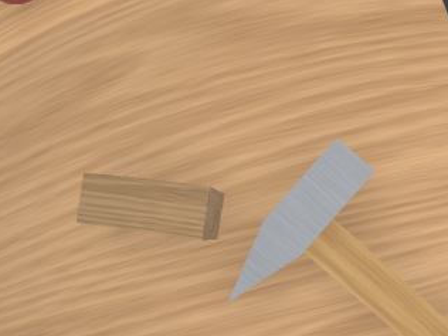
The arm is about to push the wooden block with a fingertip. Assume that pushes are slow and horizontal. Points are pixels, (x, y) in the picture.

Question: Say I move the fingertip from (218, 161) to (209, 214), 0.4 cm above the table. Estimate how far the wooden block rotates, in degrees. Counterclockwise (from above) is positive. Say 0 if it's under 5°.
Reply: -38

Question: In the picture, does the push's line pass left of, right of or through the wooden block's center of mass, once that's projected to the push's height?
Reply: Right of it

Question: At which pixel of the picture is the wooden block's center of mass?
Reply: (151, 206)

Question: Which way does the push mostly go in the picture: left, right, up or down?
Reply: down
